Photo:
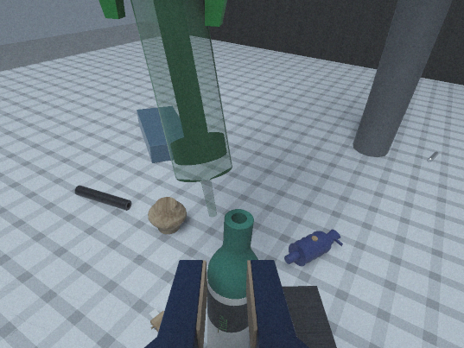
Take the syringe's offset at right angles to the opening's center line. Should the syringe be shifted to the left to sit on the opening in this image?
No
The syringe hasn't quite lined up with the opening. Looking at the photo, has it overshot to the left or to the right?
It has overshot to the left.
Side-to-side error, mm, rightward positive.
-10.2 mm
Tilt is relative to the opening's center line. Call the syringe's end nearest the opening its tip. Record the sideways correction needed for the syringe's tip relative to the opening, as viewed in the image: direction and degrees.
Left, 12°
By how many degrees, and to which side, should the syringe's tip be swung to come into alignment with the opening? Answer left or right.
12 degrees, left
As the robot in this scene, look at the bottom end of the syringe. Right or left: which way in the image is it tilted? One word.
right
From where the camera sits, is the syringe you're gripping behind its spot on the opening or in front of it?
In front
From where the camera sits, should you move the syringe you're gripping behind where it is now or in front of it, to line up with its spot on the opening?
Behind
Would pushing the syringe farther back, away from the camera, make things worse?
No
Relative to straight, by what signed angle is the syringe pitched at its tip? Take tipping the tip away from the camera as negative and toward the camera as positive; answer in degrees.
+15°
